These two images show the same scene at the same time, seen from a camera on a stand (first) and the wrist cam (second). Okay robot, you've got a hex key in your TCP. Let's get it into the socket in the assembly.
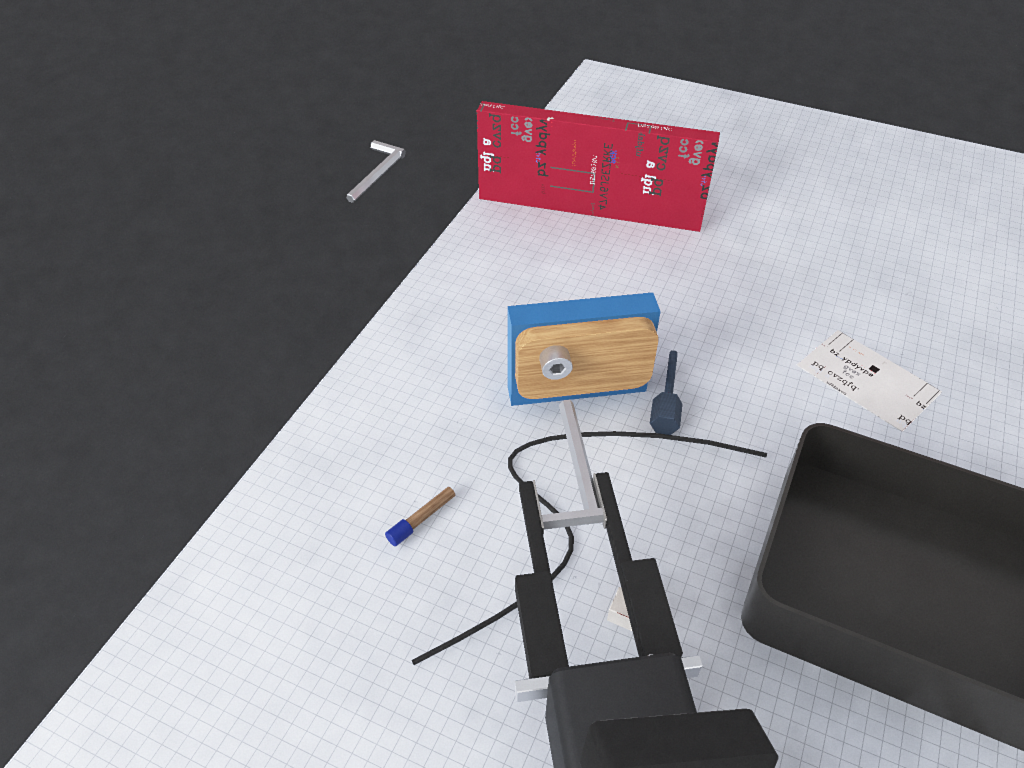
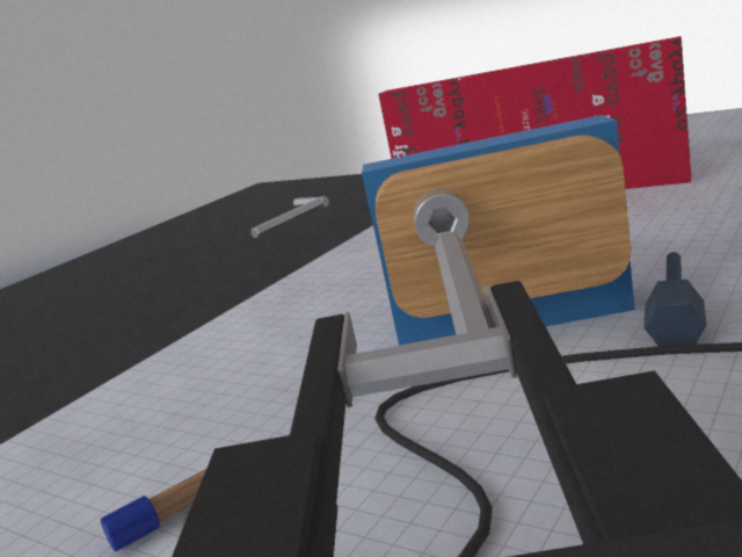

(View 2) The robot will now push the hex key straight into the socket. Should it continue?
Yes. It's lined up and straight, so guide it straight in.
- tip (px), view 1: (565, 403)
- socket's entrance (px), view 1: (557, 369)
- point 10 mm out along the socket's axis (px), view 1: (560, 380)
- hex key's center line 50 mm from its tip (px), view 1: (582, 468)
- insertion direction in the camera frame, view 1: [-0.14, -0.73, 0.67]
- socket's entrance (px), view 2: (442, 221)
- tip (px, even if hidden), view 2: (449, 244)
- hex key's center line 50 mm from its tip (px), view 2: (465, 298)
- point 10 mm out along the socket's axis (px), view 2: (444, 228)
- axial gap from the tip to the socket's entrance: 29.1 mm
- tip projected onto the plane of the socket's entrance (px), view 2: (442, 221)
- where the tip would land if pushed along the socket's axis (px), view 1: (557, 369)
